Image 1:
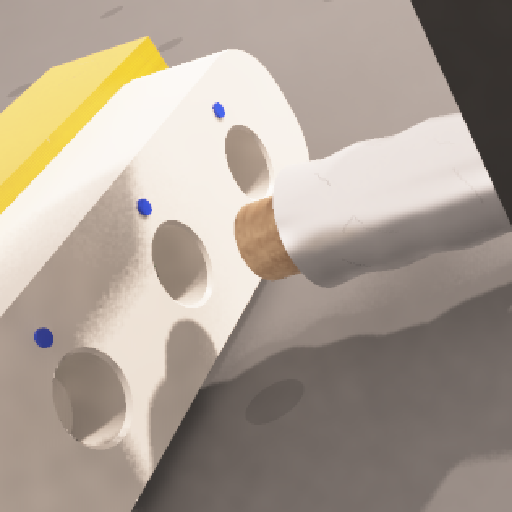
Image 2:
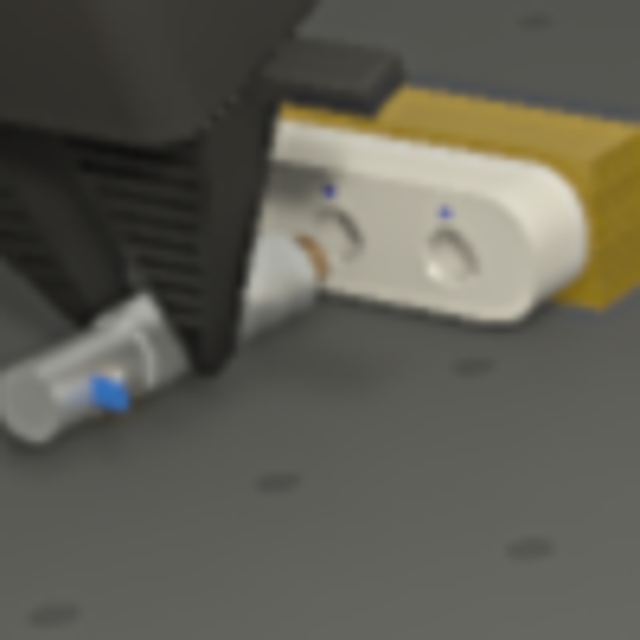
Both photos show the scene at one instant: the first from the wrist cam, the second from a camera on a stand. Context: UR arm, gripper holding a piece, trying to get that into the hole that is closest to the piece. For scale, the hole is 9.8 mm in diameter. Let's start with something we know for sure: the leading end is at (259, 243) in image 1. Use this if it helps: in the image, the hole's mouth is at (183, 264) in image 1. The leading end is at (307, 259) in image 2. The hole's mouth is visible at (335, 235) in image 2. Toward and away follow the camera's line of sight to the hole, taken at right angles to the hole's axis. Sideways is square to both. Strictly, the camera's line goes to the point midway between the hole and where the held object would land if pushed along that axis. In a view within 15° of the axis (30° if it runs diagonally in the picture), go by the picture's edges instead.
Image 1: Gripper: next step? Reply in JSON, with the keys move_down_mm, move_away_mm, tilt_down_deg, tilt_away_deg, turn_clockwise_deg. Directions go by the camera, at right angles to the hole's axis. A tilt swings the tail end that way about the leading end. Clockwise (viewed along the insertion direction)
{"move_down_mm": 0.2, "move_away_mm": -1.4, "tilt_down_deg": 2, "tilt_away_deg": 1, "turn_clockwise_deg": 0}
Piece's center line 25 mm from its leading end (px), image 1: (446, 185)
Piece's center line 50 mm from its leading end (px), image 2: (115, 359)
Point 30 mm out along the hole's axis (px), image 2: (227, 299)
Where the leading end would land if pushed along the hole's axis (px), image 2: (342, 239)
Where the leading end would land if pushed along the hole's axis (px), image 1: (190, 260)
